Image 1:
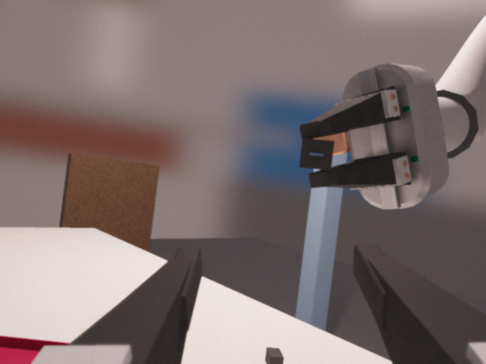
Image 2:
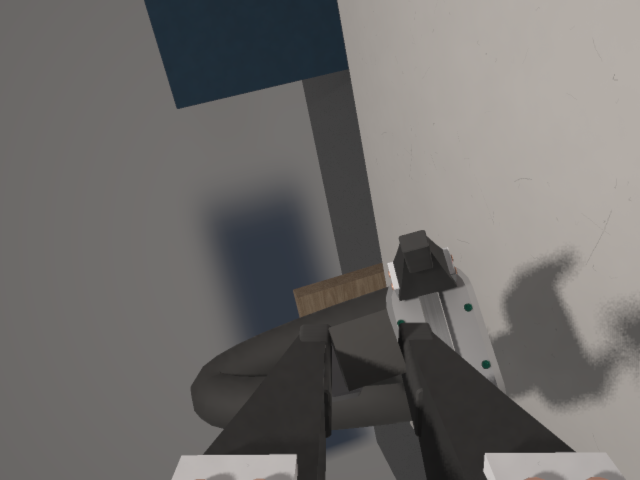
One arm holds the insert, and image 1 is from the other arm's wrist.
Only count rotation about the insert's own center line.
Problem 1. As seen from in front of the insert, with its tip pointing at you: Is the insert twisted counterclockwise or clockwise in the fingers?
Clockwise
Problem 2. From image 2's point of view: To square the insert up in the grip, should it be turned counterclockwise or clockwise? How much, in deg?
17 degrees clockwise
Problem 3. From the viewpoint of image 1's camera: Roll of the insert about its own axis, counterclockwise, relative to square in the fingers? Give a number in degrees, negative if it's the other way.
-17
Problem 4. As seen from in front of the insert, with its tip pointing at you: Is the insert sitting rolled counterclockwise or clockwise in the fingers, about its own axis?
Clockwise
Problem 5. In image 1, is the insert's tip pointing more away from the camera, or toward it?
Toward
